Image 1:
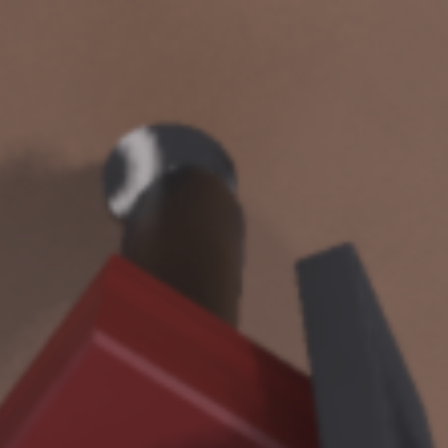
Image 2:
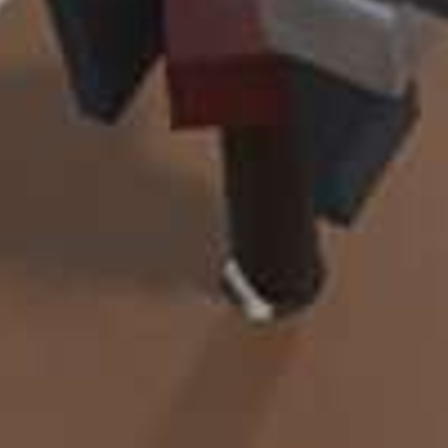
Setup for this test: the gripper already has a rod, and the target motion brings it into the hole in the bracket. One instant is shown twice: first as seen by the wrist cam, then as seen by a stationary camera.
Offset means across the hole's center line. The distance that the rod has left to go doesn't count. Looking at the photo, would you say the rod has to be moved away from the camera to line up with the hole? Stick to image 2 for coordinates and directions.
Yes
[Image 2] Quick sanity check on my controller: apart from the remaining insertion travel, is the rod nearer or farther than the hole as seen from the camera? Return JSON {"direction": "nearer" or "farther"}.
{"direction": "nearer"}
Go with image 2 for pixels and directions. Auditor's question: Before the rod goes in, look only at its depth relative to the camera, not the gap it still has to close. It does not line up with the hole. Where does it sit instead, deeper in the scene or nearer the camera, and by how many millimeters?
Nearer the camera, 2.1 mm
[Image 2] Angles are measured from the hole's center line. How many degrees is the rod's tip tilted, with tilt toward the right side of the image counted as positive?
-2°
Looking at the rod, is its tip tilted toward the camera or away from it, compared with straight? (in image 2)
toward
